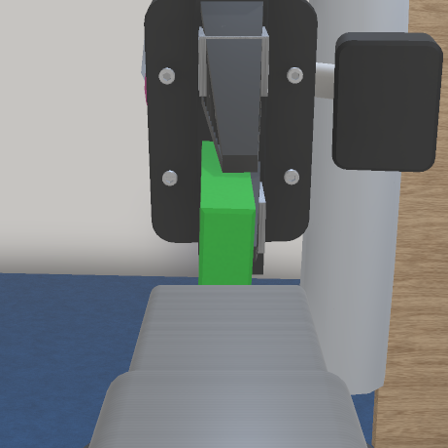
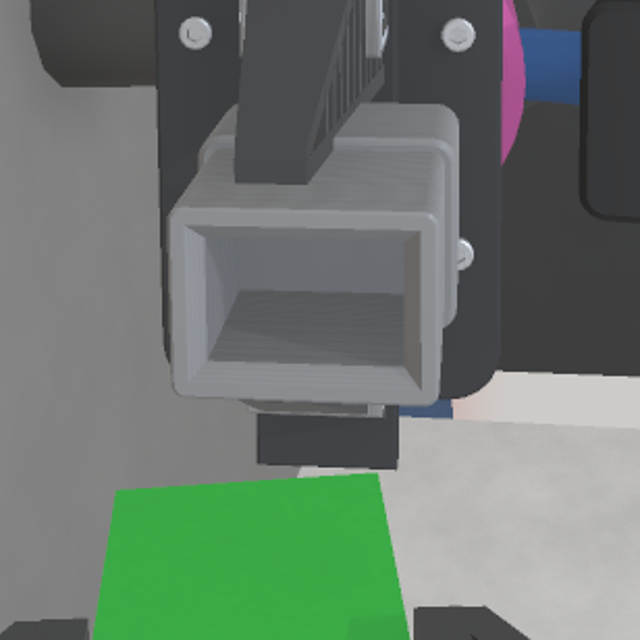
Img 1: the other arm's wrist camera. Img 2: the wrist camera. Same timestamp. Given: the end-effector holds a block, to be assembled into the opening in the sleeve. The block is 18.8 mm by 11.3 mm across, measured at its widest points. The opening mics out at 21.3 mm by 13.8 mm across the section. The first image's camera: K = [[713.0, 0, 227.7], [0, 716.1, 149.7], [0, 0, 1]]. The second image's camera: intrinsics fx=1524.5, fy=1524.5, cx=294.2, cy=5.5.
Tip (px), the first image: (226, 251)
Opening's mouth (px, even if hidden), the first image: (228, 381)
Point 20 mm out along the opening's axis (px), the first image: (228, 321)
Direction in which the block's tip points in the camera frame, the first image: [0.03, 0.33, -0.94]
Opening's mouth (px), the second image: (302, 308)
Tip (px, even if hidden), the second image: (251, 547)
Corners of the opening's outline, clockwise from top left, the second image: (201, 242), (403, 247), (403, 373), (204, 367)
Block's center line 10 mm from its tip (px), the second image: (253, 626)
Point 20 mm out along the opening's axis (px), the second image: (278, 381)
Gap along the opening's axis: 50.2 mm
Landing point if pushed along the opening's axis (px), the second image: (320, 311)
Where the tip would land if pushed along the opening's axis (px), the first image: (225, 368)
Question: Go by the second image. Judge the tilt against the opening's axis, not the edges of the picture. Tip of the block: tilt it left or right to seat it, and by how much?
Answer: Right by 9°
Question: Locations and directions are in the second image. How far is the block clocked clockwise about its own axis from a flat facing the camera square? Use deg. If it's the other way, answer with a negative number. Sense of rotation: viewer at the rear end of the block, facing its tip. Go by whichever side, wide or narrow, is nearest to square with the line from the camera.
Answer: -2
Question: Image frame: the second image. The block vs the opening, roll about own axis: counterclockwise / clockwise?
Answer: Counterclockwise
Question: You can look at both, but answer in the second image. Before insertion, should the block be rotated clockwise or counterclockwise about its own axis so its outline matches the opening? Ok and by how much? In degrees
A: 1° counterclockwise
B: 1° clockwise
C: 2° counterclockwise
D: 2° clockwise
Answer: D
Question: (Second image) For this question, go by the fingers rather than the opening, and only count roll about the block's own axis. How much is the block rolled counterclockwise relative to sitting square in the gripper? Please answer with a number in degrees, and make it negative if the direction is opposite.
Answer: 2
